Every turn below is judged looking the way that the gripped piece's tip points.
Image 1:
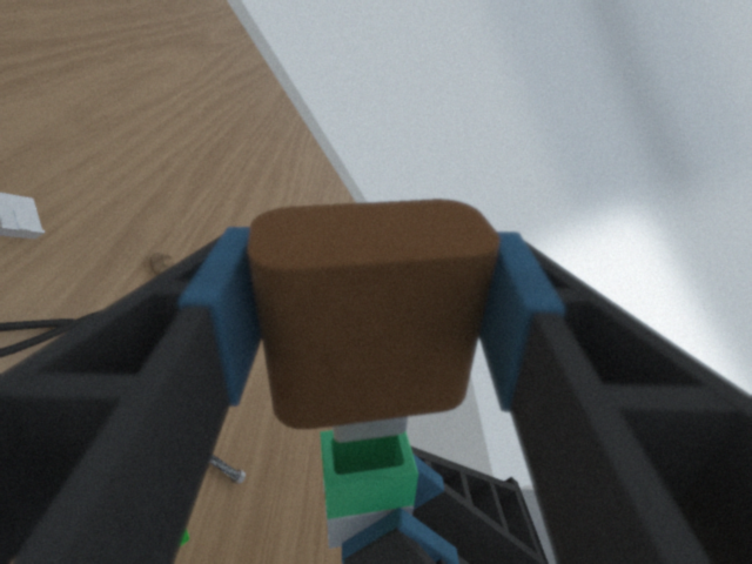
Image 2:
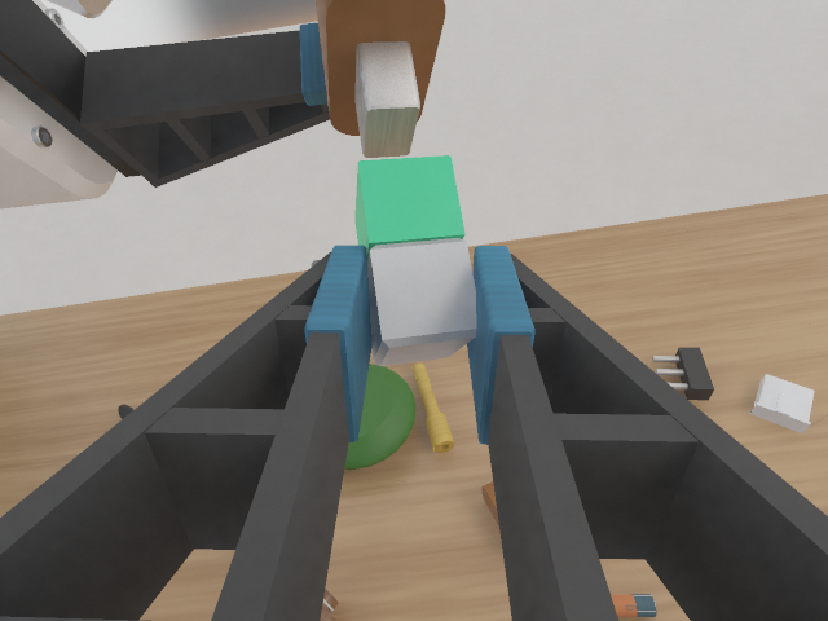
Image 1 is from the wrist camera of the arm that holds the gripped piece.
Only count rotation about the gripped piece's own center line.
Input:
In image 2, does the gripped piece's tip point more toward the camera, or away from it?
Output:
toward
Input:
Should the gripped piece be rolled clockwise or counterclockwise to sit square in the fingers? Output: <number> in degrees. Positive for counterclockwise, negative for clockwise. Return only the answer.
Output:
-11
